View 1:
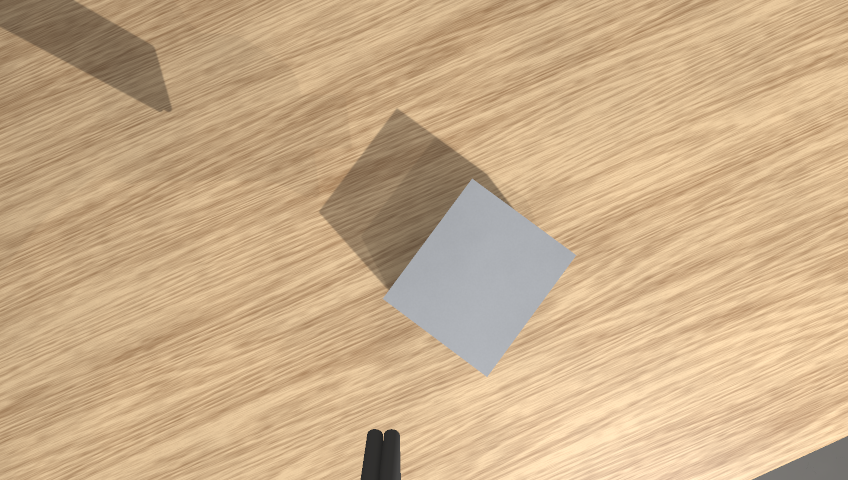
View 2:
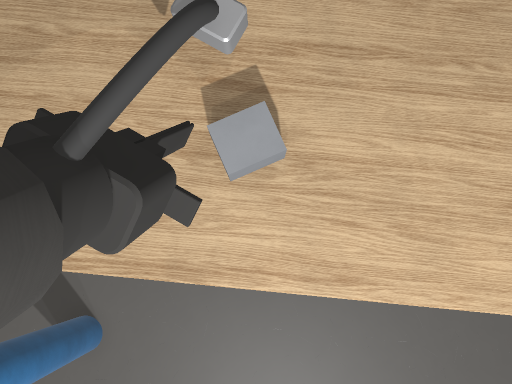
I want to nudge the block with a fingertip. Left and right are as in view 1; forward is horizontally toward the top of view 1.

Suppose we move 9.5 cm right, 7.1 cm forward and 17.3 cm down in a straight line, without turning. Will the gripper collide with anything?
Yes
